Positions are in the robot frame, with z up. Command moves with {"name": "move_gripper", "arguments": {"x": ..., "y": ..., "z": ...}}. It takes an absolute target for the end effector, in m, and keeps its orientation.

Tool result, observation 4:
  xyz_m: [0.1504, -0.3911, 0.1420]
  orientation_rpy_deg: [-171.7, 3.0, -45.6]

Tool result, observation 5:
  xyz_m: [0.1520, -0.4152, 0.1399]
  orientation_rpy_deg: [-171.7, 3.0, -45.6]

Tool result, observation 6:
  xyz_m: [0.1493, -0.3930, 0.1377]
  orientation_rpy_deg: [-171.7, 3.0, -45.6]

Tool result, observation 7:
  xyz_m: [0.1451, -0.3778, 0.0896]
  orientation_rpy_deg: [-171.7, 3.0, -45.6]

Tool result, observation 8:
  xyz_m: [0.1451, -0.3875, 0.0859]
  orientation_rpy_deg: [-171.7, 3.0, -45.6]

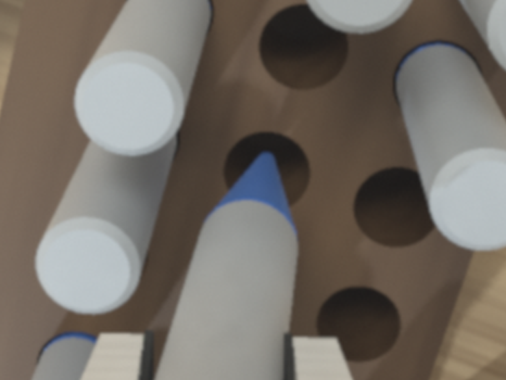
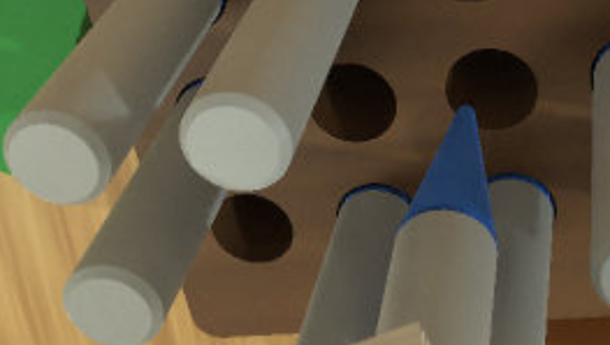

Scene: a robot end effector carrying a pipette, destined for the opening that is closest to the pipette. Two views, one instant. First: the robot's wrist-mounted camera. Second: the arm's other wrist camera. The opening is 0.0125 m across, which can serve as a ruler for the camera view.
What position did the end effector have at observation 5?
[0.1520, -0.4152, 0.1399]
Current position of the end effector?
[0.1451, -0.3875, 0.0859]
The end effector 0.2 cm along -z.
{"name": "move_gripper", "arguments": {"x": 0.1451, "y": -0.3875, "z": 0.0839}}
